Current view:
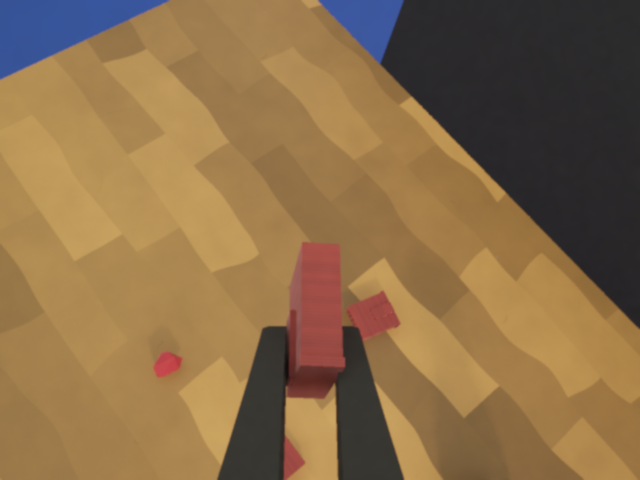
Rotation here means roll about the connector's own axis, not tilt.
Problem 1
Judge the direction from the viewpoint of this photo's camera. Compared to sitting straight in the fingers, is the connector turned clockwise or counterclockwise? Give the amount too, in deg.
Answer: Clockwise, 8 deg
